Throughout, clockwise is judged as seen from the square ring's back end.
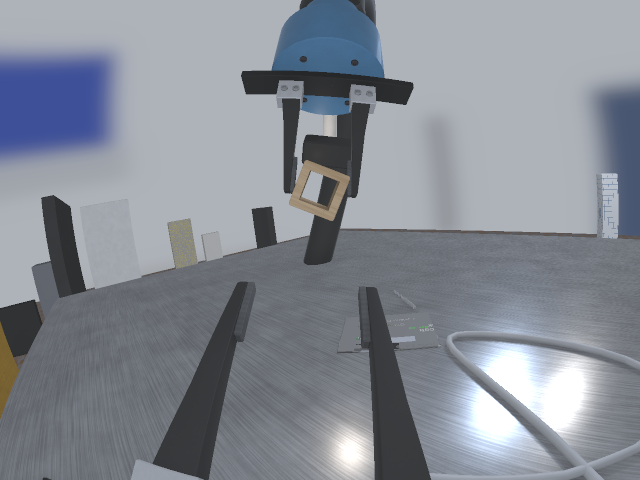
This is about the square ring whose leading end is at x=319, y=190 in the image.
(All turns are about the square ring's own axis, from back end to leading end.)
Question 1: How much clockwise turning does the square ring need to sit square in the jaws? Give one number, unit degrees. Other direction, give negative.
18
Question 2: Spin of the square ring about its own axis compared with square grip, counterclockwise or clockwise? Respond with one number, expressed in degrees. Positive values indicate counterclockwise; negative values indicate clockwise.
18
